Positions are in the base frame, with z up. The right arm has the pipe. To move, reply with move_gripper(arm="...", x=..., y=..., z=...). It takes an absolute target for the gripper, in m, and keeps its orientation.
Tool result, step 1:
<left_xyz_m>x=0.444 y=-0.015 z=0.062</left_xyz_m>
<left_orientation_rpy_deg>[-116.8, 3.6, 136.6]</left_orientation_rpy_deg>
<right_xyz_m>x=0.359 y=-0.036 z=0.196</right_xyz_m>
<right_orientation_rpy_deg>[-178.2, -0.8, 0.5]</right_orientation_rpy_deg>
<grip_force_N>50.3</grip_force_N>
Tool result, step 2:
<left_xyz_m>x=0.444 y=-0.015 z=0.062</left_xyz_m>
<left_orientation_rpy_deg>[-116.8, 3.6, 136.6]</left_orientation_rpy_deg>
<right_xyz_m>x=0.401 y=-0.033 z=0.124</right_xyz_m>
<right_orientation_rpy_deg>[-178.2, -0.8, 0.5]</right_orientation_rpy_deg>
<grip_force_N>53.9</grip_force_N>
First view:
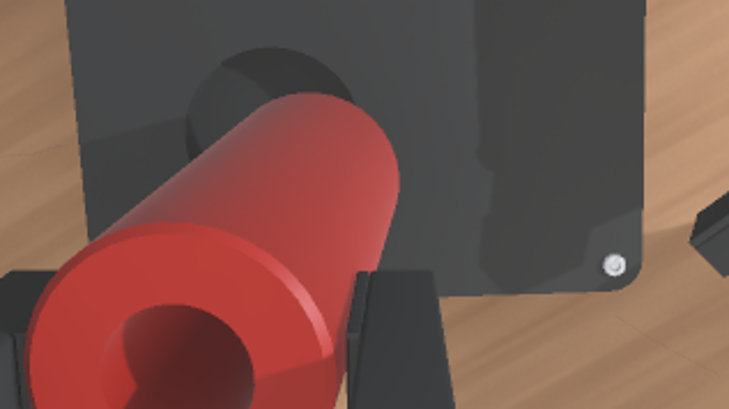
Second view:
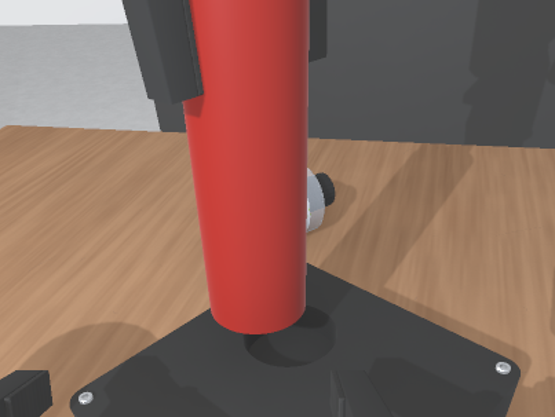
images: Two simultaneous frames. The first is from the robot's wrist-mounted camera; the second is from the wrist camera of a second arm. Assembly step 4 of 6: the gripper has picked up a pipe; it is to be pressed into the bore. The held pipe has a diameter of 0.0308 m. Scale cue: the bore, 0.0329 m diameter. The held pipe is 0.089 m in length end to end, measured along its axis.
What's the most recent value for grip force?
53.9 N
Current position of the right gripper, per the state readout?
x=0.401 y=-0.033 z=0.124
